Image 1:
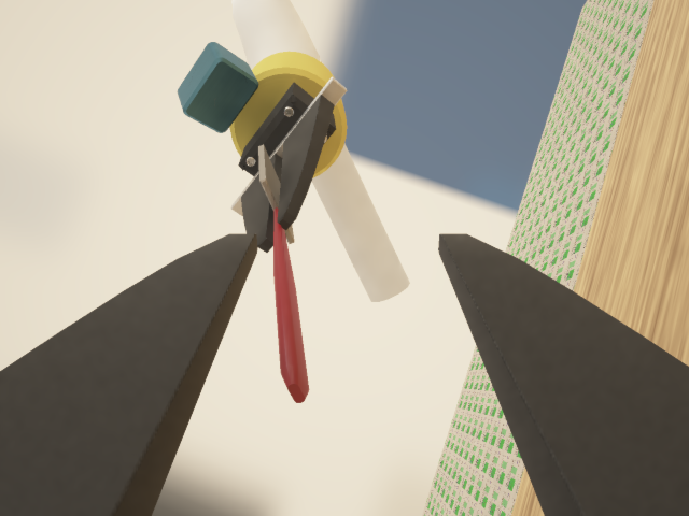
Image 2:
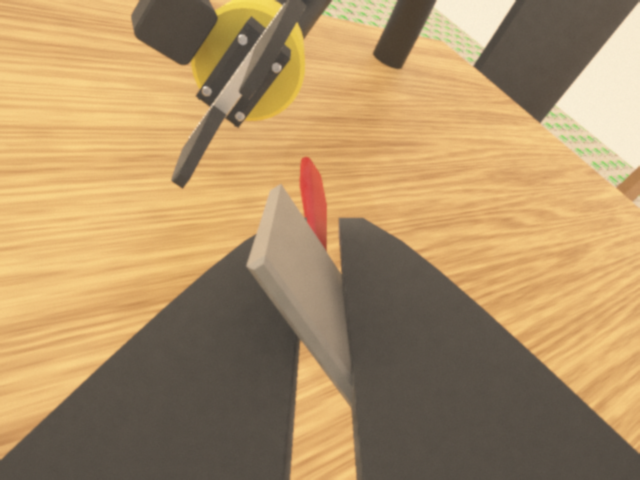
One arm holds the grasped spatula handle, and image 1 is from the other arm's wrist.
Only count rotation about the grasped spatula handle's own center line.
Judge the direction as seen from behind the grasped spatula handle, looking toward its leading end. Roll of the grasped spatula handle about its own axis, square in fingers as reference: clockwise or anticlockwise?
Anticlockwise
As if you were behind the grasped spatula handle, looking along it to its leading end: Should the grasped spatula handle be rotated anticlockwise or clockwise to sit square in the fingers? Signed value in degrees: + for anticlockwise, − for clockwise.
-32
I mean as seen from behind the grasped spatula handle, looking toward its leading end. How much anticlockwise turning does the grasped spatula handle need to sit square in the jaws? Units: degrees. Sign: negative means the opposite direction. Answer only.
-32
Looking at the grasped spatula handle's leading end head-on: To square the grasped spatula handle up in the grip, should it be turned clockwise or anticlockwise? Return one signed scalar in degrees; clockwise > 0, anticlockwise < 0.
-32
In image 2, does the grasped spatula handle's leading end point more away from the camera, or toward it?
Away
